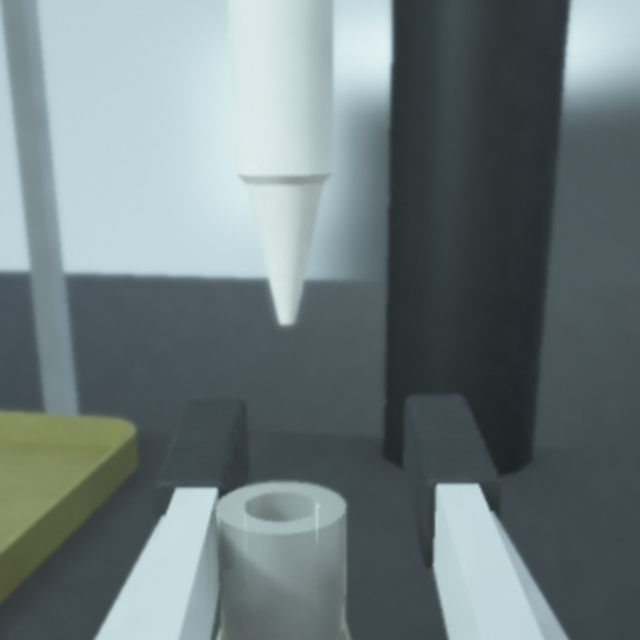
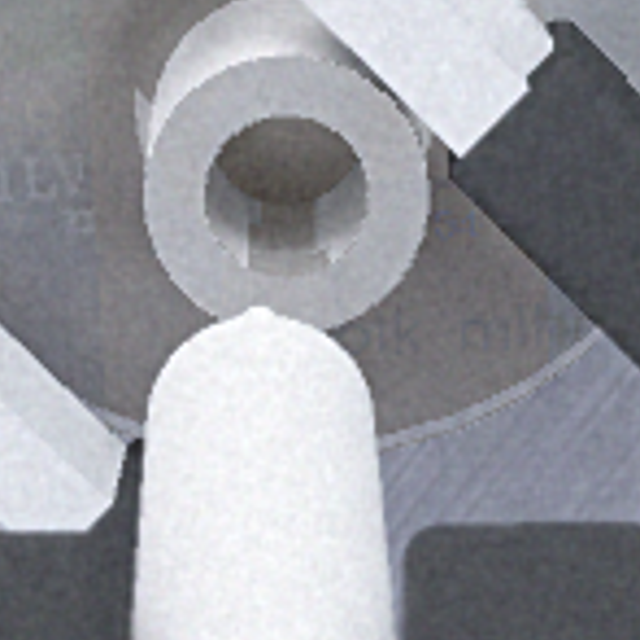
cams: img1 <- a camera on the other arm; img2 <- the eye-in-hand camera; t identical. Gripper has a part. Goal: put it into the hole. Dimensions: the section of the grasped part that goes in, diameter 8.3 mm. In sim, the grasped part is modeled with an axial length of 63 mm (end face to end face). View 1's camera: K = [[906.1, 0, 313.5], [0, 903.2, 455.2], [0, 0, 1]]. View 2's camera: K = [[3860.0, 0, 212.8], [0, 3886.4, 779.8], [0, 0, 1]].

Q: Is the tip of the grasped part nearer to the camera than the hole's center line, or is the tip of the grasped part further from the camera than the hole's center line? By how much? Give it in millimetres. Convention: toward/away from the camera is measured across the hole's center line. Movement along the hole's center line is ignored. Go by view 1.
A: Nearer, 1 mm
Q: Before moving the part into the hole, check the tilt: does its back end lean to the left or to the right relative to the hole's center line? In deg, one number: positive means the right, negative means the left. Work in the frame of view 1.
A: 0
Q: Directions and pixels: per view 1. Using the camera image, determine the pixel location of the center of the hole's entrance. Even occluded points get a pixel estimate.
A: [281, 506]
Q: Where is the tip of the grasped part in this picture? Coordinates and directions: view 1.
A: [287, 322]
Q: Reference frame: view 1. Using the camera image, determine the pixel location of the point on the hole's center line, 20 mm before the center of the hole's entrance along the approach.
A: [278, 345]
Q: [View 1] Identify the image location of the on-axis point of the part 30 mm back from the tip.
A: [281, 27]
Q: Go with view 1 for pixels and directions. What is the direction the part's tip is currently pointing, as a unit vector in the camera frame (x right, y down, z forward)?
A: [0.01, 0.94, 0.34]
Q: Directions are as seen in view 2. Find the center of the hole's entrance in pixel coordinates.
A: [286, 197]
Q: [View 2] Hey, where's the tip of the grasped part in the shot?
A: [258, 322]
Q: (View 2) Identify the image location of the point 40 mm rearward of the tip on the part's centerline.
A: [263, 617]
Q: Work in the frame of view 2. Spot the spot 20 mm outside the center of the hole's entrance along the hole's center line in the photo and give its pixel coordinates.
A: [287, 303]
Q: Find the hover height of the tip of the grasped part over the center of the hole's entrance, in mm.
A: 23 mm
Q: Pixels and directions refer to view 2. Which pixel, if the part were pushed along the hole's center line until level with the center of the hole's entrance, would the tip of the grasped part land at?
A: [260, 199]
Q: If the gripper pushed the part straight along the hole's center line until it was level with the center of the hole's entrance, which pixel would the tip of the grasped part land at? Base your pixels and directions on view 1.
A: [290, 509]
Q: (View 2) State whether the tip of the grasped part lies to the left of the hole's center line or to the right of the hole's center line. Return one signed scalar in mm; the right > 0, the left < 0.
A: -1
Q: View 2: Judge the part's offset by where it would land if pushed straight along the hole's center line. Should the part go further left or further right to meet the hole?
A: right
